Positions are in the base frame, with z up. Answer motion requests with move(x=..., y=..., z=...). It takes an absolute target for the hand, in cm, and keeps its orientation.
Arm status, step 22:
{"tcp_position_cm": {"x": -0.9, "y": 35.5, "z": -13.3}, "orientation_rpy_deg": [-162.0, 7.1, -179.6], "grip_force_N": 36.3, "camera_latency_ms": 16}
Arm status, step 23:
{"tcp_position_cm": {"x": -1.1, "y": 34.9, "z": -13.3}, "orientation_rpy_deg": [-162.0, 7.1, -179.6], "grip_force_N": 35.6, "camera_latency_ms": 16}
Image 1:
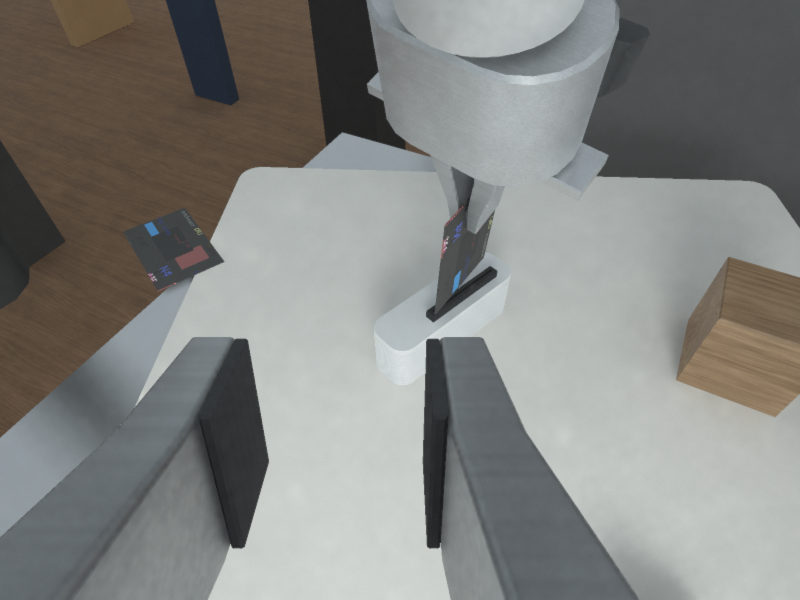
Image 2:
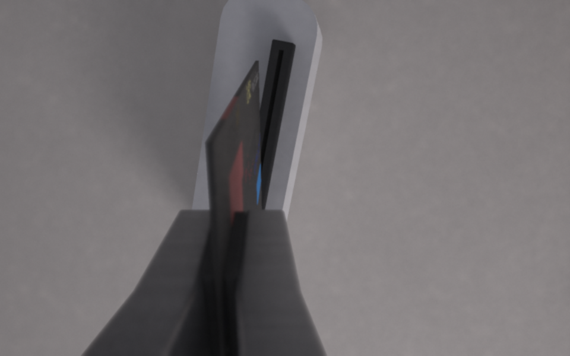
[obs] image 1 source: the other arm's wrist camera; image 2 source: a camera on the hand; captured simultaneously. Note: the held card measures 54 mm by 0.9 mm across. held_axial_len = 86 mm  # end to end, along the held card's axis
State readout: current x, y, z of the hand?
{"x": -1.1, "y": 34.9, "z": -13.3}

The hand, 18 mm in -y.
move(x=-1.1, y=33.1, z=-13.3)
